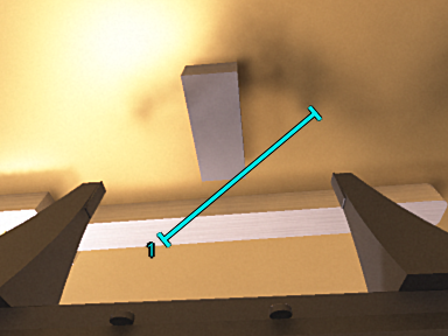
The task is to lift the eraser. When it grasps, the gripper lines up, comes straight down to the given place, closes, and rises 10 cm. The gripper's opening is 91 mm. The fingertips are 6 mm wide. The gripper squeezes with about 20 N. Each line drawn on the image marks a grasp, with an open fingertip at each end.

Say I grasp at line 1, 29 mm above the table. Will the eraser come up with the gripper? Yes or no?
No
